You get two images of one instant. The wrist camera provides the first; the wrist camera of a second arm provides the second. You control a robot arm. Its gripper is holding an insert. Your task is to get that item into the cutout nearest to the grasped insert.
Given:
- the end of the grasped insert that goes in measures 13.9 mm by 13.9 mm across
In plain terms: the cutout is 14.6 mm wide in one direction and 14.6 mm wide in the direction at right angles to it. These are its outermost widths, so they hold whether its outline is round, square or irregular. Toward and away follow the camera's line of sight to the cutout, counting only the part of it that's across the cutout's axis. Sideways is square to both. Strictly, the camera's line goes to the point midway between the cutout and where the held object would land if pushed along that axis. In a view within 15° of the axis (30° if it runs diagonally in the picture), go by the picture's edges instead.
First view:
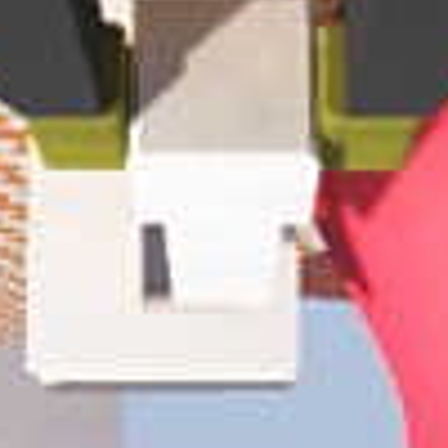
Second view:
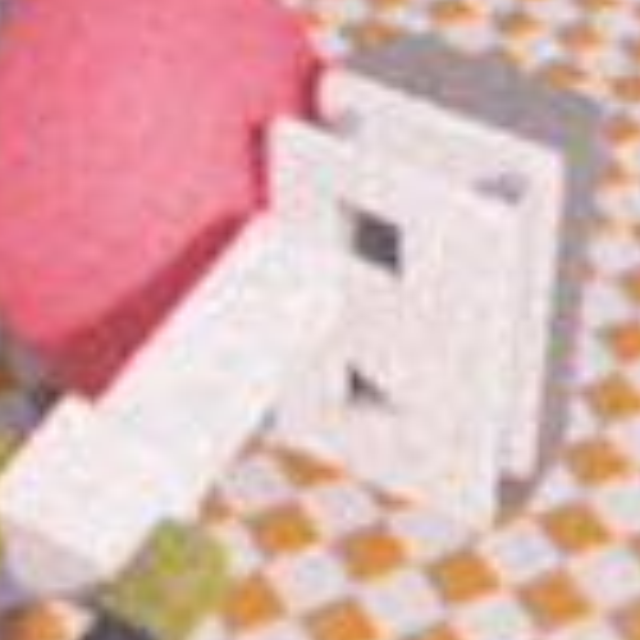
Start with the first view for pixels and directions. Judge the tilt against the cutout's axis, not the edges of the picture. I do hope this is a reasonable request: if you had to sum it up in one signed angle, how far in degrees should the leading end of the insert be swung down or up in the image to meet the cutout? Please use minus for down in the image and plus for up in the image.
+7.3°
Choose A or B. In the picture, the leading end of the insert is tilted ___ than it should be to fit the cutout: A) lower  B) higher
A
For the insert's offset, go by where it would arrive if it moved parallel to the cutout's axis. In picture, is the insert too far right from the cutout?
Yes
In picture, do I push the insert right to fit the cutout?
No
